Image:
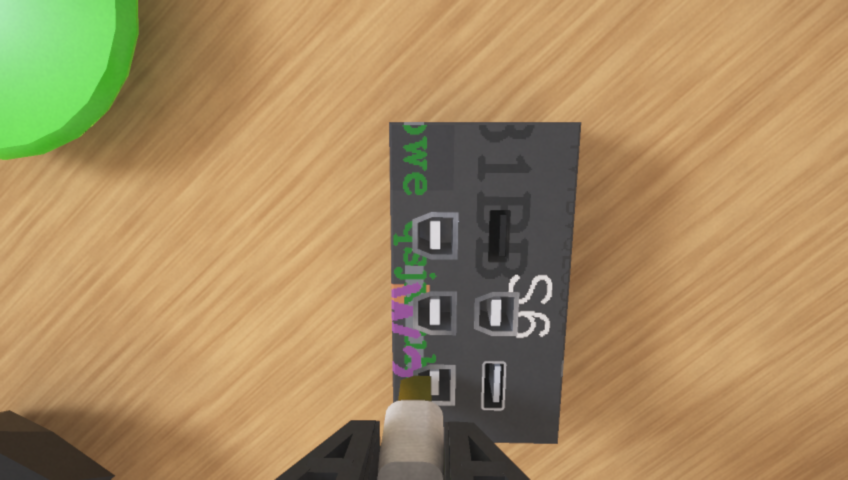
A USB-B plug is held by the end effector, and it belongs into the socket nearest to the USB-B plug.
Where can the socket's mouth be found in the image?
(434, 385)

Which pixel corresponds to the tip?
(416, 390)

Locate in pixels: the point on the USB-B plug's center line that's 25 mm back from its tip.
(411, 461)

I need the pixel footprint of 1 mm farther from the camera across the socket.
3.7

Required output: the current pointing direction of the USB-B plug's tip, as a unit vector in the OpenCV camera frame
[0.02, -0.24, 0.97]

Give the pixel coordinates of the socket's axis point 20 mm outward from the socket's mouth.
(433, 435)

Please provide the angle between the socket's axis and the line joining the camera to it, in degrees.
30°

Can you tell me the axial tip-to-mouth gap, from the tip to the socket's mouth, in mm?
3.5 mm

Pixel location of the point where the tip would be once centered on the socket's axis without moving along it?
(434, 392)

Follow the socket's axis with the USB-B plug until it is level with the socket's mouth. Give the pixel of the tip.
(416, 382)

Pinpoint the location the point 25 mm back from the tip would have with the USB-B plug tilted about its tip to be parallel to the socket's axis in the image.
(410, 460)

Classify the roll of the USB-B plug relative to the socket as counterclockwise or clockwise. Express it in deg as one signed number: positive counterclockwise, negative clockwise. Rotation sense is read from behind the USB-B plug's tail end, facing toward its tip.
0

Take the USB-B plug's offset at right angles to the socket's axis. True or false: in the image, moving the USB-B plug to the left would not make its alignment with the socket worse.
False

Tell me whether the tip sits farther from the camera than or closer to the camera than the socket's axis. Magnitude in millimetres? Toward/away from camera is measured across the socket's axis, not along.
closer, 0.3 mm
